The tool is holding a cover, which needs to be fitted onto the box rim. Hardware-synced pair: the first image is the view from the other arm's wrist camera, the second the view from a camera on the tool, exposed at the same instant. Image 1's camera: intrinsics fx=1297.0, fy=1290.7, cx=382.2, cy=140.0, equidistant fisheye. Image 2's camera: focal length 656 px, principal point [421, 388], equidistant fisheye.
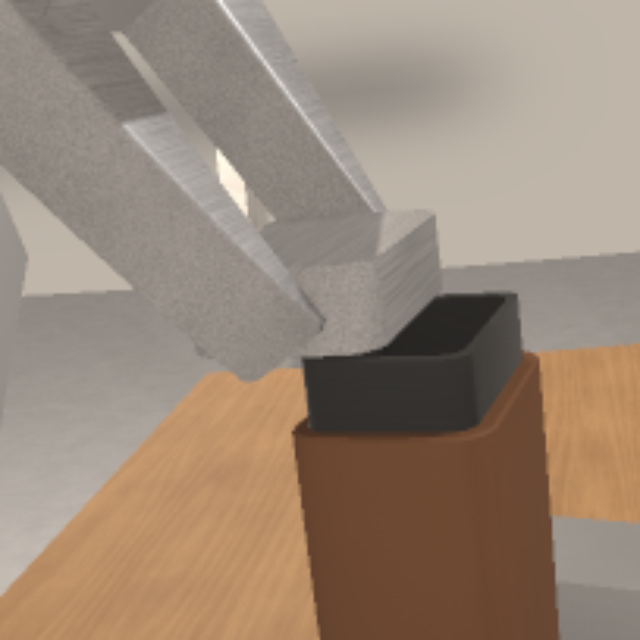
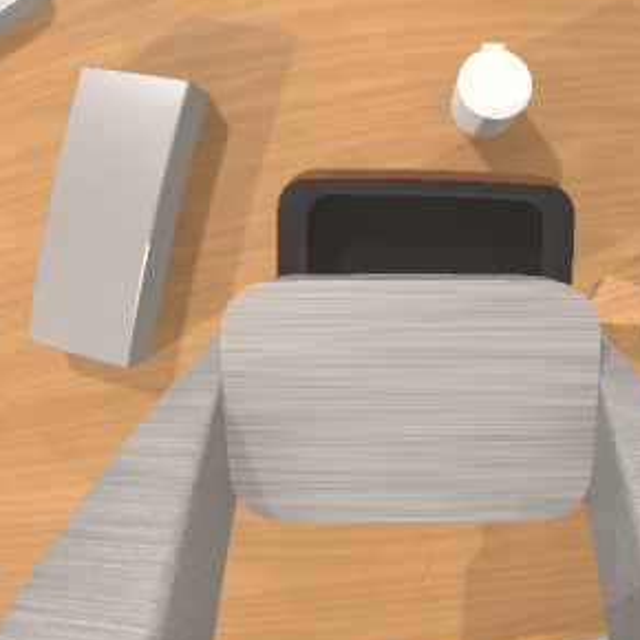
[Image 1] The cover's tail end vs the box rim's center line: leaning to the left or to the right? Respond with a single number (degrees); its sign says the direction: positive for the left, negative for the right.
0.4
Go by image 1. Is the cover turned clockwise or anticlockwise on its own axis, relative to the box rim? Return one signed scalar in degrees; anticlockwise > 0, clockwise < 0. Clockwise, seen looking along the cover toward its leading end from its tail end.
1.2
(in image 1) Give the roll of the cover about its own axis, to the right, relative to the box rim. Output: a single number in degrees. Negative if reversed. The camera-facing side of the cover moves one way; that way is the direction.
1.2
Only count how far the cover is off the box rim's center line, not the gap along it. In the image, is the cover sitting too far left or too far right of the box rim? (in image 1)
Left
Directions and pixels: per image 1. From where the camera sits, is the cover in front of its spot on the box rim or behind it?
behind
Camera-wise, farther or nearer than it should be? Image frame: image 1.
Farther
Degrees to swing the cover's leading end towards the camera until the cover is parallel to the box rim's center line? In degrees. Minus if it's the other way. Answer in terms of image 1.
0.0
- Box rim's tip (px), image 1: [416, 324]
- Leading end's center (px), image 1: [326, 319]
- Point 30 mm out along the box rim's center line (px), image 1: [399, 155]
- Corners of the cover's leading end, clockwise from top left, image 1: [182, 360], [285, 290], [450, 282], [379, 355]
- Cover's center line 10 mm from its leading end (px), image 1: [320, 265]
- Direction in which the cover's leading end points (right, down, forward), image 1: [0.11, 0.99, 0.09]
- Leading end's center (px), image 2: [410, 383]
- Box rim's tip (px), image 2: [425, 272]
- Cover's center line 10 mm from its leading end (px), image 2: [410, 398]
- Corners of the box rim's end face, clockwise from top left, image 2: [279, 178], [575, 187], [567, 367], [278, 361]
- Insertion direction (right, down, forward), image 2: [-0.02, -0.22, 0.98]
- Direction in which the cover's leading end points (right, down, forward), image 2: [-0.02, -0.23, 0.97]
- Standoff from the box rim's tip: 1 mm
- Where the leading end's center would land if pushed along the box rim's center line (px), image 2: [410, 381]
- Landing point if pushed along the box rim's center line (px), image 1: [327, 324]
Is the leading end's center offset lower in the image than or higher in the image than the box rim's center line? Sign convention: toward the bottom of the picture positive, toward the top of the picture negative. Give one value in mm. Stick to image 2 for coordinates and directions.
17
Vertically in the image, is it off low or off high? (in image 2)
Low
